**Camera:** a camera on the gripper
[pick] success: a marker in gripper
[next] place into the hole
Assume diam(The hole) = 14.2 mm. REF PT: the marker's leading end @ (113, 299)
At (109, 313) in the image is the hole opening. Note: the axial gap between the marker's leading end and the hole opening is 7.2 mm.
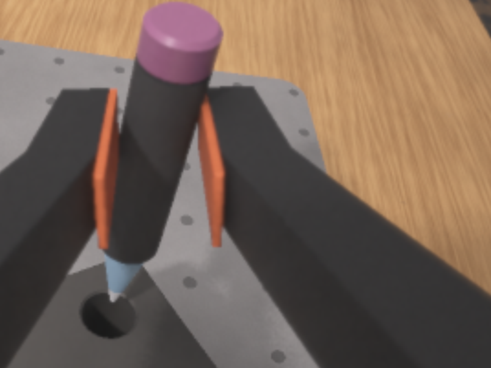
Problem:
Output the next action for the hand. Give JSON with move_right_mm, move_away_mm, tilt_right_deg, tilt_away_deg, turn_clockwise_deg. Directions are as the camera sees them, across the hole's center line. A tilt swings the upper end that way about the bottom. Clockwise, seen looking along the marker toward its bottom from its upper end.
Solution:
{"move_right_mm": 0.0, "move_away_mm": 0.0, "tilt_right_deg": 0, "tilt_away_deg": 0, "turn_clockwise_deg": 0}

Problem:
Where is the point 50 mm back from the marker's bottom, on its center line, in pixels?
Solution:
(147, 169)

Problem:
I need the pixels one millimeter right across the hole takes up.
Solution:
3.9

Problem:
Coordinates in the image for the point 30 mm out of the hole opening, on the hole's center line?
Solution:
(126, 249)

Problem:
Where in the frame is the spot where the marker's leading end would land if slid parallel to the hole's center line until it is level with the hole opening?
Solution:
(109, 313)
